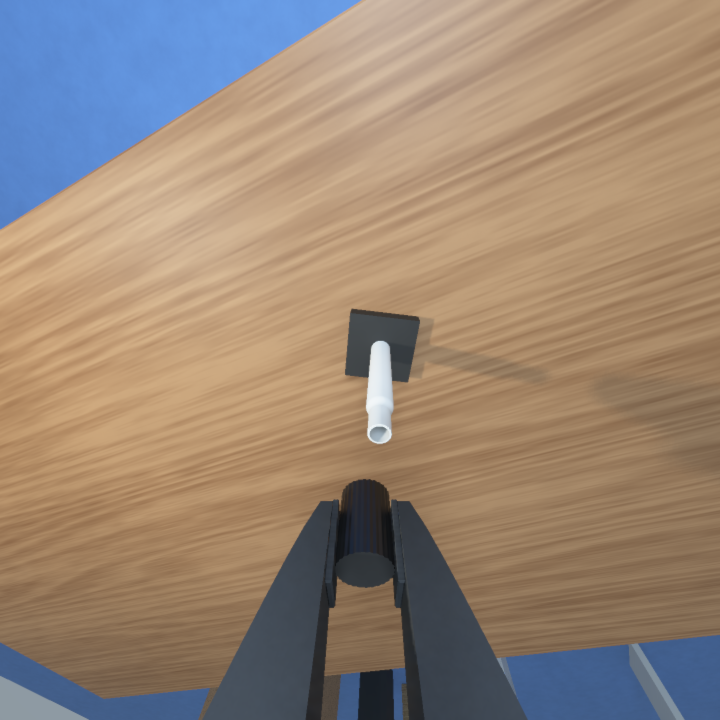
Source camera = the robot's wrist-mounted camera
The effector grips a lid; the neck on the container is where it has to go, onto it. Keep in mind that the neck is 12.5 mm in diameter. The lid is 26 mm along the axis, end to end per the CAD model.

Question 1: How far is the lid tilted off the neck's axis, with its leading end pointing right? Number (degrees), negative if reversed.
-2

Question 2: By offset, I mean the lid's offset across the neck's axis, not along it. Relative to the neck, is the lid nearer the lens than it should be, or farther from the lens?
Nearer

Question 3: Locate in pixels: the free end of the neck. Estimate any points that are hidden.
(379, 434)

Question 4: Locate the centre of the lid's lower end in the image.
(365, 496)

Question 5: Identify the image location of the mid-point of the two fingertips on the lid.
(365, 513)

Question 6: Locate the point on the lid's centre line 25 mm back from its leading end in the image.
(364, 567)

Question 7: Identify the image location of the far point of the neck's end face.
(379, 443)

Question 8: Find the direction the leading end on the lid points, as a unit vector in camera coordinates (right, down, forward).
[0.01, -0.43, 0.90]

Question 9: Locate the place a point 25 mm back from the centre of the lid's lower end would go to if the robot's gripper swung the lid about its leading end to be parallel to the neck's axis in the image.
(361, 567)

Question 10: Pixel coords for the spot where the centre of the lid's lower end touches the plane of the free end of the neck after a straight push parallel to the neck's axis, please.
(369, 426)
